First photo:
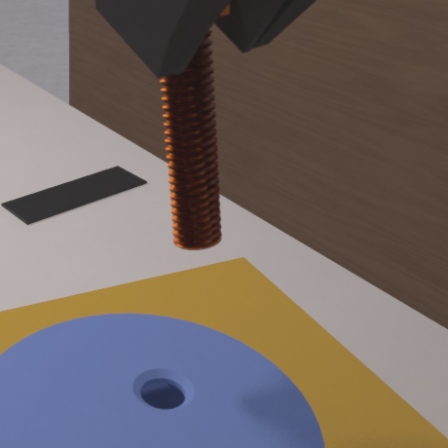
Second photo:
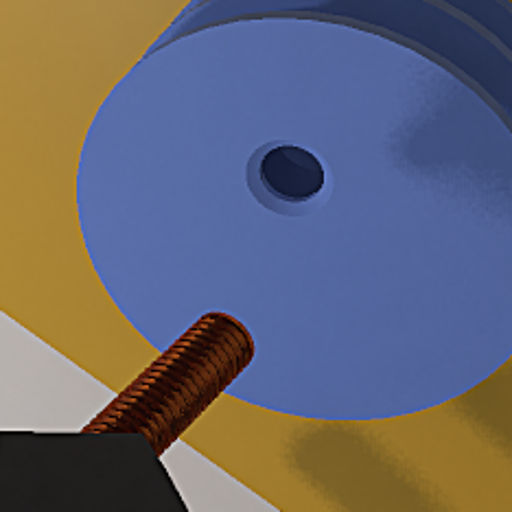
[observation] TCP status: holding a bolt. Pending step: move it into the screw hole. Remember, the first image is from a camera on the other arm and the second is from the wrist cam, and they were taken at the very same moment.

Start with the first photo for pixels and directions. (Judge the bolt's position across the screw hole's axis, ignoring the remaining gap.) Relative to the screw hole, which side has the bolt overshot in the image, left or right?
Right

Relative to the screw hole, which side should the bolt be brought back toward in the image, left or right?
Left

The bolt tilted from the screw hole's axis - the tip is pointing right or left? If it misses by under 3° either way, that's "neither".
Right

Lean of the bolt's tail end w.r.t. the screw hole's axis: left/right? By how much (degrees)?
9.8° left

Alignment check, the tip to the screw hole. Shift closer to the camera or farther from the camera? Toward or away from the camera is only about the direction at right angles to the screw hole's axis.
Farther

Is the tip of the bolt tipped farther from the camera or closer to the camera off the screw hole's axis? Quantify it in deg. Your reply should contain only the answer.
6.5° closer
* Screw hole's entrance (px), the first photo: (163, 388)
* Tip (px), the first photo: (197, 241)
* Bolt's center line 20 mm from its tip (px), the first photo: (191, 145)
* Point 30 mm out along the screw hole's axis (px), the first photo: (174, 291)
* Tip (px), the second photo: (226, 338)
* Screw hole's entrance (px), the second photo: (288, 178)
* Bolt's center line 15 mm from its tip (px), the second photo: (169, 394)
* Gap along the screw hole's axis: 44.7 mm
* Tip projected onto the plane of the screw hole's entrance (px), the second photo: (313, 184)
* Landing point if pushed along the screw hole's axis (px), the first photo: (177, 397)

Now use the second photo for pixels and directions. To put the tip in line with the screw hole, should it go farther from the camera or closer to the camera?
Farther

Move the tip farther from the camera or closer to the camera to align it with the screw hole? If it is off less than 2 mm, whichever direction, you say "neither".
neither

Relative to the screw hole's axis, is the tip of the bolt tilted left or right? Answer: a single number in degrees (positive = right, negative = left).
+11.3
